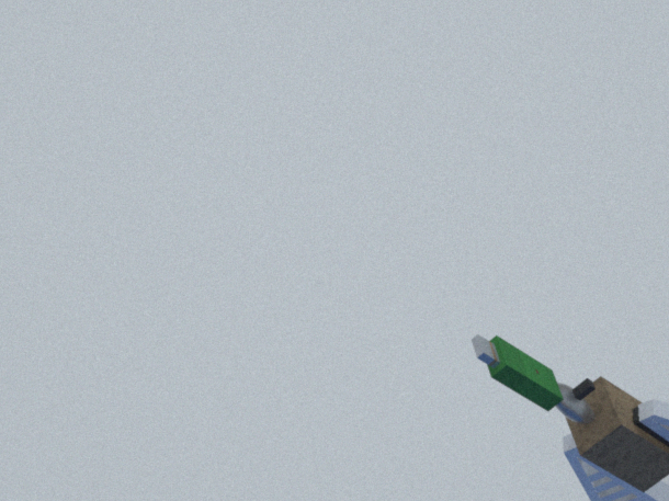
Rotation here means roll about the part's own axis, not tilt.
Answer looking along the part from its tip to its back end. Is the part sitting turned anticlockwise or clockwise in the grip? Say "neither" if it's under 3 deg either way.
anticlockwise

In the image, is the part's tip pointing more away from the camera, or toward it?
toward

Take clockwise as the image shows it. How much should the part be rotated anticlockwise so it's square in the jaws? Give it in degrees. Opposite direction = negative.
-17

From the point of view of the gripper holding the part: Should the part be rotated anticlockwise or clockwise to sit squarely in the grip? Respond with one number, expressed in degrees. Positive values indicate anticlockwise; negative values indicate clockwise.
17
